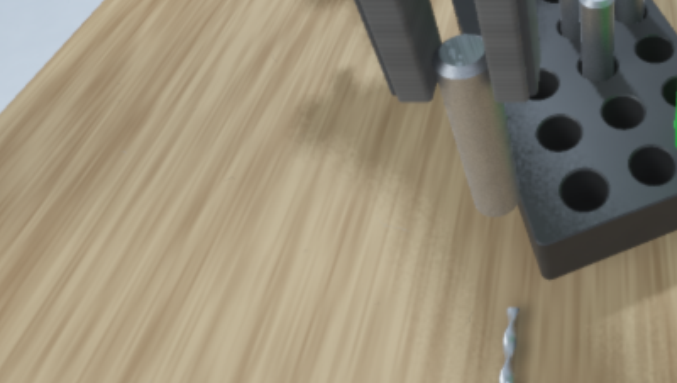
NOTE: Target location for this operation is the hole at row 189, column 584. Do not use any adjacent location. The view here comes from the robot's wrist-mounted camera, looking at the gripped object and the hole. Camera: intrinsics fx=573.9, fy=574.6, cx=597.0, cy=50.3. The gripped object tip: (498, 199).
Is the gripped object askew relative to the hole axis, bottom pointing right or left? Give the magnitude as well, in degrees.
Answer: left, 1 degree

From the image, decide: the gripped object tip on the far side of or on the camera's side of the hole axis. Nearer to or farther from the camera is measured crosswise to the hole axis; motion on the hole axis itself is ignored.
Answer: camera's side

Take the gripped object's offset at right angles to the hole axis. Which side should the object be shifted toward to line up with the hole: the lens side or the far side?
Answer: the far side

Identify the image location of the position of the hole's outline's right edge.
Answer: (607, 185)

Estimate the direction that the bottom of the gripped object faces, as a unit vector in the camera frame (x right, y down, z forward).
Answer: [0.00, 0.70, 0.72]

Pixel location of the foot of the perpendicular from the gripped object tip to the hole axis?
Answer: (582, 142)

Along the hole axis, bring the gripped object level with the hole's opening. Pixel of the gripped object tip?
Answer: (509, 243)

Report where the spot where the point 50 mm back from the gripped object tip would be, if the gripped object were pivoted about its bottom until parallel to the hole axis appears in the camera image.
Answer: (471, 98)
